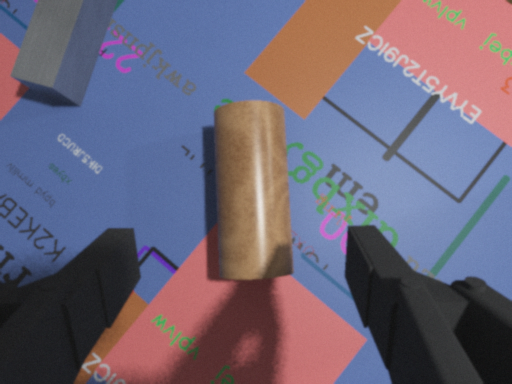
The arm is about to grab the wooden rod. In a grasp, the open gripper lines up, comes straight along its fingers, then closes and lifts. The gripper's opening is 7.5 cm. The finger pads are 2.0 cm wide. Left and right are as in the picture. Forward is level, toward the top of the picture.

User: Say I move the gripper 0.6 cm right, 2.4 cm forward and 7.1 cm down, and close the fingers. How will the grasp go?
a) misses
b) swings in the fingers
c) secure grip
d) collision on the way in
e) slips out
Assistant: c

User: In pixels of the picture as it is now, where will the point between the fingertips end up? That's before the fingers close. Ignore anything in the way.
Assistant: [261, 202]

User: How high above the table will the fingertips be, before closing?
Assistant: 2.0 cm
